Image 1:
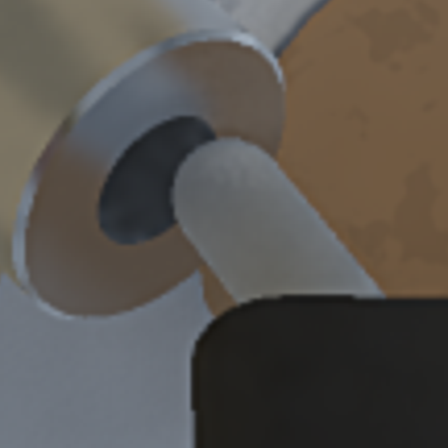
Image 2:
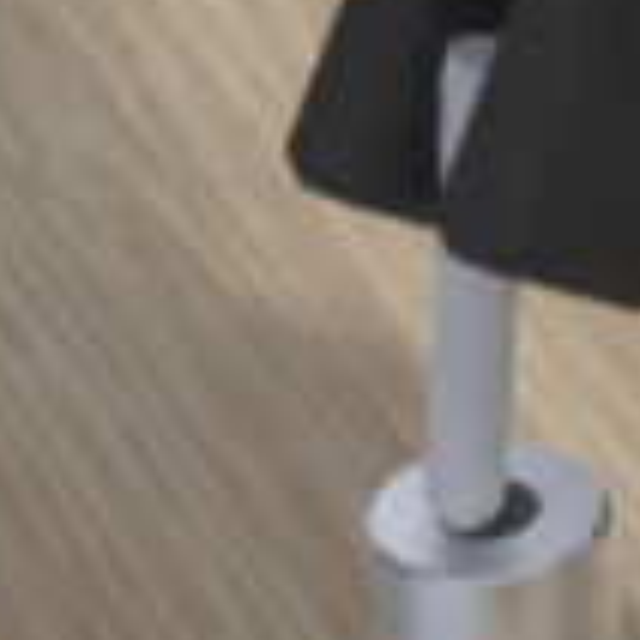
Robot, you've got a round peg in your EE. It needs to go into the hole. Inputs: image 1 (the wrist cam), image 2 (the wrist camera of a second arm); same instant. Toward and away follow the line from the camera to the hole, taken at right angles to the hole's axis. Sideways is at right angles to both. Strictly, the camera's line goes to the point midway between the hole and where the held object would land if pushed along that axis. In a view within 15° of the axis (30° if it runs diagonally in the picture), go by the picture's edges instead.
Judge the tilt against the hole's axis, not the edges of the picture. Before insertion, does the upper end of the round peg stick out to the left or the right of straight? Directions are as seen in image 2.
right
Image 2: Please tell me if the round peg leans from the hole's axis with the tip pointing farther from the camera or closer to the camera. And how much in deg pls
5.5° closer
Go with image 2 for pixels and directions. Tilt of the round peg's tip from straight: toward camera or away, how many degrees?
Toward, 5.5°
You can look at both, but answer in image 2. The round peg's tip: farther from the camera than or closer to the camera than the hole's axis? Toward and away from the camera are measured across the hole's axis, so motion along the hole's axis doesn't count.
Closer
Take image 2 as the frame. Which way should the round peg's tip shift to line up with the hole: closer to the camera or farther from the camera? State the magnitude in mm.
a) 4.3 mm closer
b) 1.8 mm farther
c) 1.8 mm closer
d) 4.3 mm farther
b
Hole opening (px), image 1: [158, 180]
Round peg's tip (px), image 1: [202, 163]
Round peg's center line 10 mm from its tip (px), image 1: [301, 289]
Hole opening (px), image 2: [488, 508]
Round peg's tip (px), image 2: [462, 522]
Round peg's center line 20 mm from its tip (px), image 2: [477, 266]
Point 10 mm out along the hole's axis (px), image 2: [476, 391]
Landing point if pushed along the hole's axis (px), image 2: [462, 525]
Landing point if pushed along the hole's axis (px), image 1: [199, 160]
